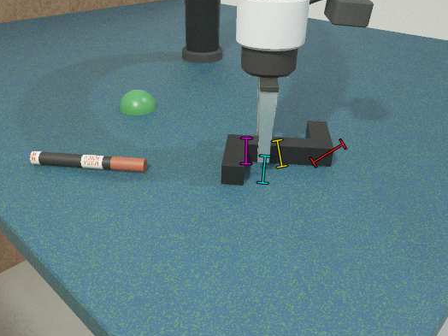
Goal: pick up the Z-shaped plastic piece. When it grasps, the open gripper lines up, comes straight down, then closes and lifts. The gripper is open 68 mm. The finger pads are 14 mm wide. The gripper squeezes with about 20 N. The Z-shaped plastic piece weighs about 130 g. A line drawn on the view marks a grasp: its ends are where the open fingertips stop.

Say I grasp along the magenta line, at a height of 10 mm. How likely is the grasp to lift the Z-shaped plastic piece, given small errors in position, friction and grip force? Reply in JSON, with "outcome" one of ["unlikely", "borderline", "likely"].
{"outcome": "unlikely"}
